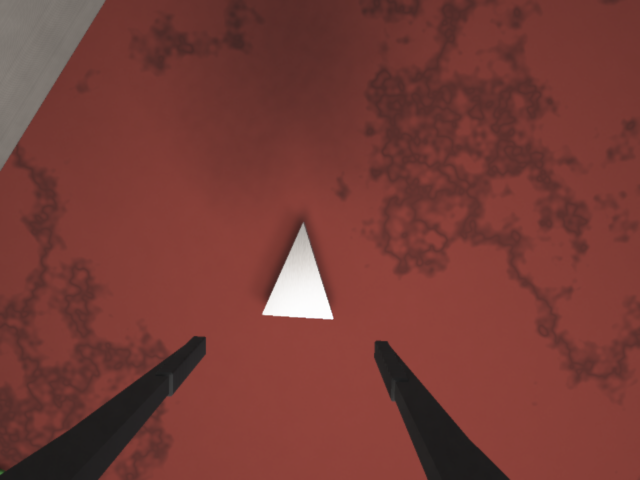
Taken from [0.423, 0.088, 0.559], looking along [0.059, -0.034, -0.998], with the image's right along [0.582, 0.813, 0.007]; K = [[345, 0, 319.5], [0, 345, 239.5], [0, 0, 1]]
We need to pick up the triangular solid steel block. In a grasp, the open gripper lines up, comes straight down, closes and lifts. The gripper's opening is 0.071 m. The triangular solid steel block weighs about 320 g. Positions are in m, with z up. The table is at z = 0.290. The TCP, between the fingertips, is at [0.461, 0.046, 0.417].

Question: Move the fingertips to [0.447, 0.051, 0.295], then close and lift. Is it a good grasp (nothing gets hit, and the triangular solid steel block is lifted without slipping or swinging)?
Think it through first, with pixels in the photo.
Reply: Open fingertips: [250, 268] and [342, 270]
Their height above the table: 0.005 m
Way in: clear.
The fingers overlap it by 0.017 m from their tips.
Width at the pads: 0.029 m
Once gripped, the pads press on it about 20° from head-on.
Weight: about 320 g
Center of mass: [300, 282], 0.009 m horizontally from the middle of where it's gripped
The pads can hold that.
Answer: Yes
